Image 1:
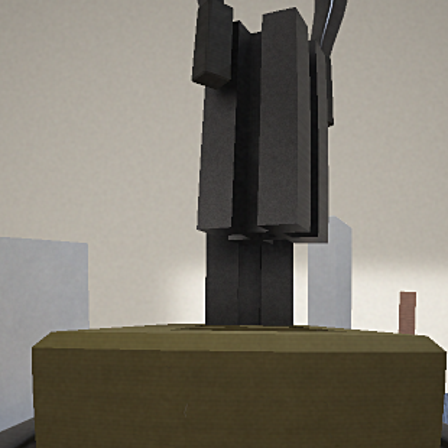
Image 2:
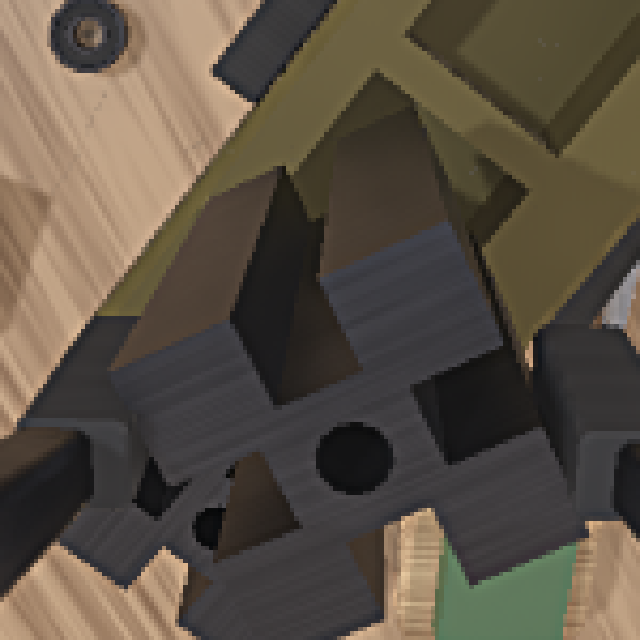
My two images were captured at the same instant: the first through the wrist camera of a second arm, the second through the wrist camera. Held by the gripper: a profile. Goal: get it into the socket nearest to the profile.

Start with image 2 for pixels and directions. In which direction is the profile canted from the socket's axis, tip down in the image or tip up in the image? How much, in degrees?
2° down
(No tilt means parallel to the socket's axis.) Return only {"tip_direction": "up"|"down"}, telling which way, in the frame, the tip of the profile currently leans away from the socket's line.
{"tip_direction": "down"}
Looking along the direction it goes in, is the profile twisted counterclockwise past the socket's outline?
No.
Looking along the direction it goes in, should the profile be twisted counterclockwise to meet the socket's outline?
Yes.
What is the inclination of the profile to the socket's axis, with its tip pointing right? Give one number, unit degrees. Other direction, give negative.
1
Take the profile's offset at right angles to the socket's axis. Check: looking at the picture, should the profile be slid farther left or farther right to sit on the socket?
Farther right
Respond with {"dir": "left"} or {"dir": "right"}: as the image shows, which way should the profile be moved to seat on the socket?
{"dir": "right"}
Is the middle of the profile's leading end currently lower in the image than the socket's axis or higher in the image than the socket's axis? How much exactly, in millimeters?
0 mm
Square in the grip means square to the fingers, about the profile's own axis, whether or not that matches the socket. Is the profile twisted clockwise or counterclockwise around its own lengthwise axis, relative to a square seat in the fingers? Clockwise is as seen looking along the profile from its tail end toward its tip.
Counterclockwise
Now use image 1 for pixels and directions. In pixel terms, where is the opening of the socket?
(250, 326)
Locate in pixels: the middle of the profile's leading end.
(266, 236)
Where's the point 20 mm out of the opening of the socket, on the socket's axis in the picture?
(251, 257)
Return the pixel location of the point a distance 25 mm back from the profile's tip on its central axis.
(268, 157)
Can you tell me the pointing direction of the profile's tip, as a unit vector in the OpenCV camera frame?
[-0.04, 1.00, 0.04]
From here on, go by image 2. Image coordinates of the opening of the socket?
(392, 207)
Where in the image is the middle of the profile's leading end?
(358, 252)
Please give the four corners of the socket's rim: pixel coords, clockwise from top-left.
(375, 69), (530, 190), (407, 338), (253, 223)
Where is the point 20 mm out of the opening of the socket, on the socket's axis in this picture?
(396, 241)
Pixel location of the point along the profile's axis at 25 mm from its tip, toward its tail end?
(357, 304)
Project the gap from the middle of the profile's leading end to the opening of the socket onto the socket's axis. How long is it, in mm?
27 mm
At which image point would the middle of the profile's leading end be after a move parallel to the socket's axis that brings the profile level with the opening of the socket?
(357, 204)
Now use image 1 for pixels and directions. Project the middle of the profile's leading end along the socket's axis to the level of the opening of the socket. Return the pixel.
(265, 326)
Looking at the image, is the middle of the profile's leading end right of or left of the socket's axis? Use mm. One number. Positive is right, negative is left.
4
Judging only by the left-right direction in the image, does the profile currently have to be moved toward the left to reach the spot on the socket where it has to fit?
Yes
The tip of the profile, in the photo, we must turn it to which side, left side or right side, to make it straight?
right
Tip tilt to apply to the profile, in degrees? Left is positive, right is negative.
-2°
